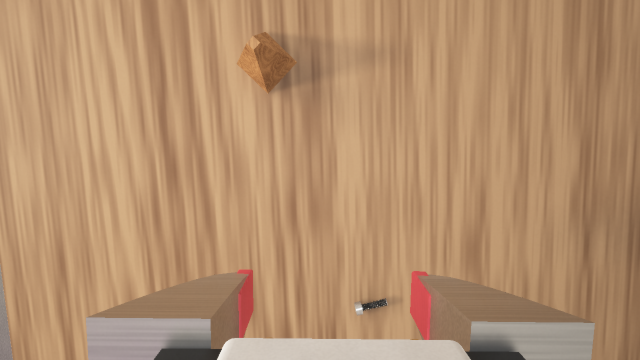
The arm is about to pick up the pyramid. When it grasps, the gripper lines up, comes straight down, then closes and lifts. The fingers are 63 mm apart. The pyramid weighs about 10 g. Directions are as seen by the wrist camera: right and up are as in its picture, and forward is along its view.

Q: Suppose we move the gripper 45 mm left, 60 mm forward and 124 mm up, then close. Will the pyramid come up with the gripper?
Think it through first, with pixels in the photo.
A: Open fingertips: (193, 39) and (305, 40)
Their height above the table: 39 mm
Way in: clear.
The fingers overlap it by 12 mm from their tips.
Width at the pads: 14 mm
Once gripped, the pads press on it about 20° from head-on.
Weight: about 10 g
Center of mass: (263, 58), 1 mm horizontally from the middle of where it's gripped
The pads can hold that.
Answer: Yes
